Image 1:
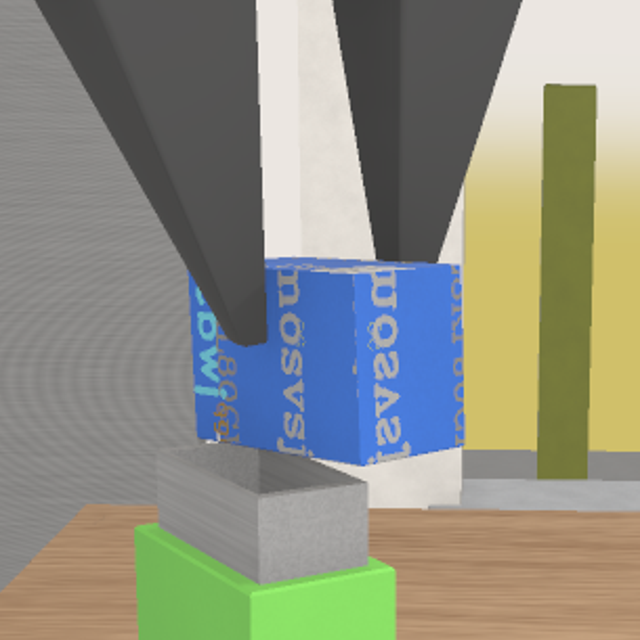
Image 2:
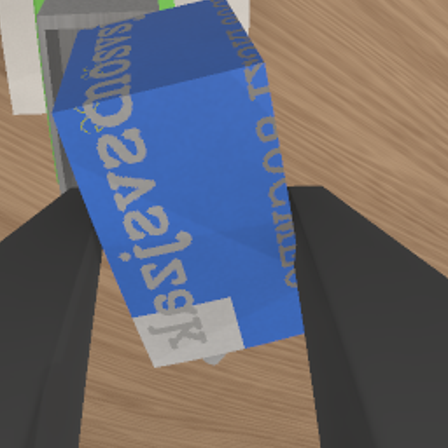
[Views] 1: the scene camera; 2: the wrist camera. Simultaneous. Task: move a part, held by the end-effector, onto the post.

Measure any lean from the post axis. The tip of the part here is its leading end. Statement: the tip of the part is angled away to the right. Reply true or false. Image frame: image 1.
true

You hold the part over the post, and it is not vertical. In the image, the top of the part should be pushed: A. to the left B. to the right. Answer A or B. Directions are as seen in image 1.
B

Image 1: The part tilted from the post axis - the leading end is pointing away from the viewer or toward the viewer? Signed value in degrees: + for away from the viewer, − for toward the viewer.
-3.0

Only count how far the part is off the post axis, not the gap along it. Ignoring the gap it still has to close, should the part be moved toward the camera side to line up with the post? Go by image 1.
Yes

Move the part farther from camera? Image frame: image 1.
No

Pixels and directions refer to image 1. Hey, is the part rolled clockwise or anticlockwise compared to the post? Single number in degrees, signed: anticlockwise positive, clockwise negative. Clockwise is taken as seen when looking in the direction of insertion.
11.7

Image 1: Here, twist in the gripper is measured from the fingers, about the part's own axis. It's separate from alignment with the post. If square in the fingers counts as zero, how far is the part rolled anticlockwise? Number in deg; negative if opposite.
12.1
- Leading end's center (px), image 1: x=328, y=442
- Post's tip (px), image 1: x=258, y=465
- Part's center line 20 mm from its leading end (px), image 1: x=324, y=338
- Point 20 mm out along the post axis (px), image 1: x=255, y=360
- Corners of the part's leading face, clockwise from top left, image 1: x=197, y=438, x=300, y=421, x=465, y=446, x=360, y=467
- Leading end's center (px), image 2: x=181, y=132
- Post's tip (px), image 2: x=106, y=122
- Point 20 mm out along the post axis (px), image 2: x=101, y=183
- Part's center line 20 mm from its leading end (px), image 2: x=191, y=189
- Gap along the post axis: 3.0 mm
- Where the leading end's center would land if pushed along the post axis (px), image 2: x=180, y=124
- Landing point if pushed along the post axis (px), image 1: x=328, y=457
